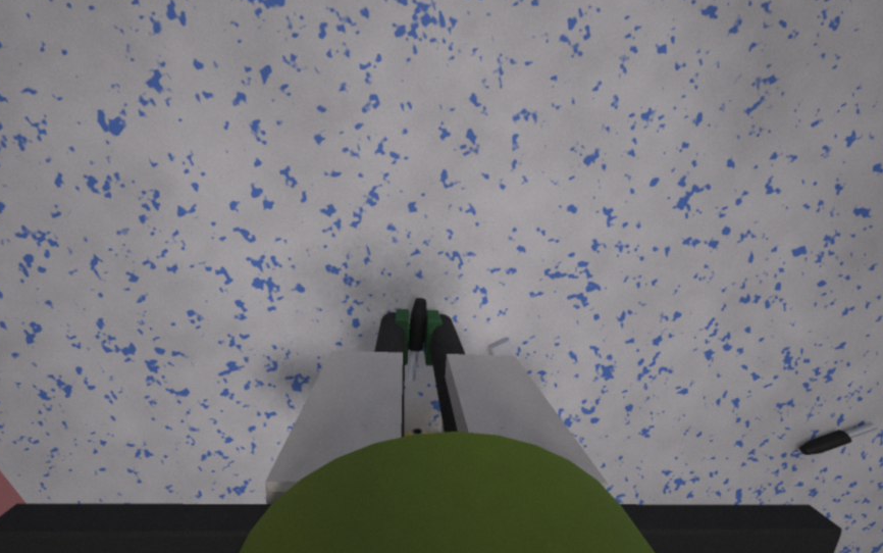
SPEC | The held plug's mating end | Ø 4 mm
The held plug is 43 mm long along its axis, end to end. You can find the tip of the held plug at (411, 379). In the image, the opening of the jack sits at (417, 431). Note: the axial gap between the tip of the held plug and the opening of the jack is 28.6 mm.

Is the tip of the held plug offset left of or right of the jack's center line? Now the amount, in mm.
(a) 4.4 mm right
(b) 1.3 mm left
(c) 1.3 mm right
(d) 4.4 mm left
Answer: d
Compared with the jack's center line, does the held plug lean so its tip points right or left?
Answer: left
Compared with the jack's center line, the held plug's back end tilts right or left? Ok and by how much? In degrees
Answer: right, 3.5 deg
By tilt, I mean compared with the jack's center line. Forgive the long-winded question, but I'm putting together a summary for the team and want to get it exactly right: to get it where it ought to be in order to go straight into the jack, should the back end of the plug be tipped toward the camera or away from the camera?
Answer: Away
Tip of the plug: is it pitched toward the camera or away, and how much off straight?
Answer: Away, 5.5°
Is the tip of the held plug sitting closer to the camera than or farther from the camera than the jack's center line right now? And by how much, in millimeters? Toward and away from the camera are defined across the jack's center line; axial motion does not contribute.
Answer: farther, 0.5 mm
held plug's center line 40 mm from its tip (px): (420, 305)
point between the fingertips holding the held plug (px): (416, 330)
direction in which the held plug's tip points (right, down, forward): [-0.12, 0.93, 0.34]
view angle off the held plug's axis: 57.0 deg
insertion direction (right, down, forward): [-0.06, 0.97, 0.25]
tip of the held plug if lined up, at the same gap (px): (420, 380)
